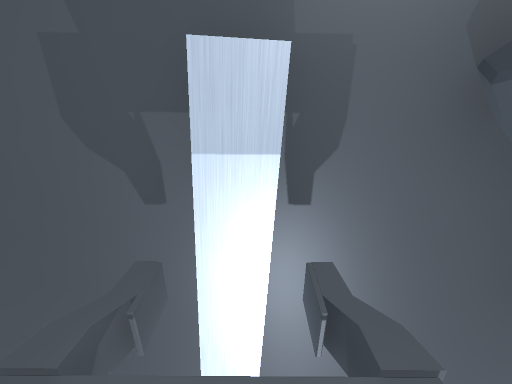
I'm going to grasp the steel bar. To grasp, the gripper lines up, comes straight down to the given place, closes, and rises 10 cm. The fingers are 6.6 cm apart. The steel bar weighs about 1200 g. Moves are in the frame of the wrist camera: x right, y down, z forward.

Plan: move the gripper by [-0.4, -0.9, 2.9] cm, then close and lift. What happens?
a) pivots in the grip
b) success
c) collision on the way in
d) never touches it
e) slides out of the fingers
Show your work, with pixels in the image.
Open fingertips: [175, 247] and [287, 248]
Their height above the table: 0.8 cm
Way in: clear.
The fingers overlap it by 1.0 cm from their tips.
Width at the pads: 4.2 cm
Once gripped, the pads press on it head-on.
Weight: about 1200 g
Center of mass: [234, 249], 0.1 cm horizontally from the middle of where it's gripped
The pads can hold that.
Answer: b

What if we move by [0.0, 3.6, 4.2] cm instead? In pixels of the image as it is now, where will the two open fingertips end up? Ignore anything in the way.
[189, 313] and [291, 314]

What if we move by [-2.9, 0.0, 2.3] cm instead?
[128, 265] and [244, 266]
